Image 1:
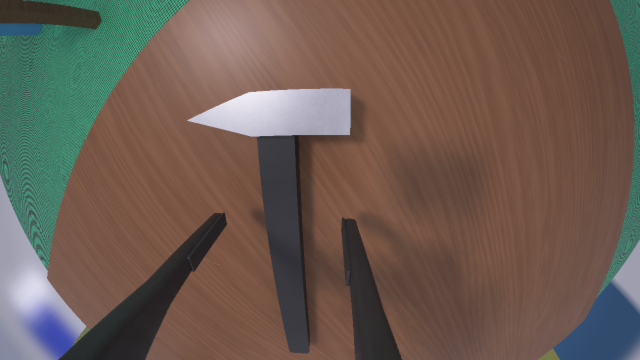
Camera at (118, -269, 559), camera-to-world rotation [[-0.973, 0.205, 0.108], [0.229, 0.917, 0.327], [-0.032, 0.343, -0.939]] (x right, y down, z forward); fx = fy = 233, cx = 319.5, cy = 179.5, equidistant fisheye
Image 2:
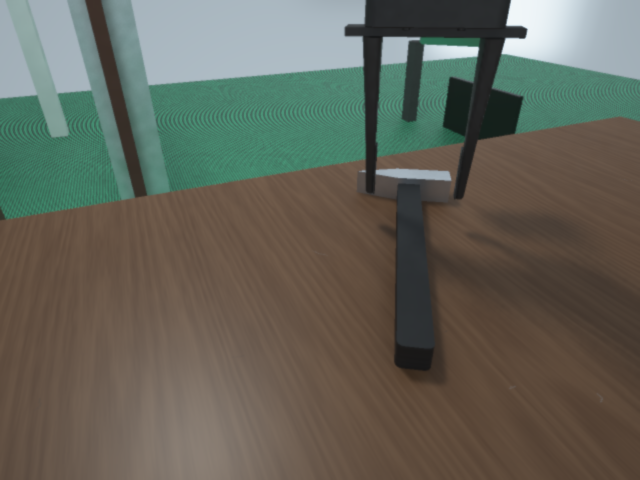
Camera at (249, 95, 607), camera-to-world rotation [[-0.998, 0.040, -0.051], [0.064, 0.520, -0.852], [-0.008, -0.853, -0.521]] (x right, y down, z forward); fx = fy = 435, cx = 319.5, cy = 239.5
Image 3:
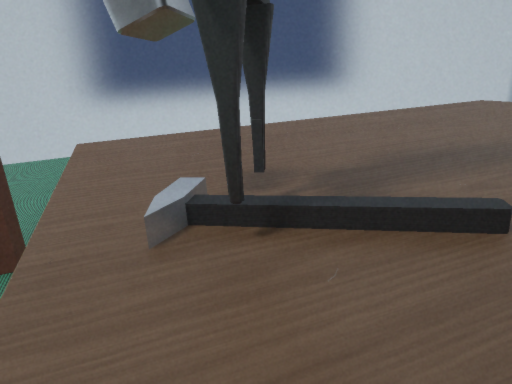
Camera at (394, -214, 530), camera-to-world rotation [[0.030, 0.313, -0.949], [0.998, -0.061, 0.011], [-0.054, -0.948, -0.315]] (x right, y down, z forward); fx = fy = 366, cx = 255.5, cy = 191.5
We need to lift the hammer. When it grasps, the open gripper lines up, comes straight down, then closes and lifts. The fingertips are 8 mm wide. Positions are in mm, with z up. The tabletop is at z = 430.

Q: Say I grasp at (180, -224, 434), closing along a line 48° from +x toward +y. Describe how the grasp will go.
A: A finger hits the hammer on the way in.
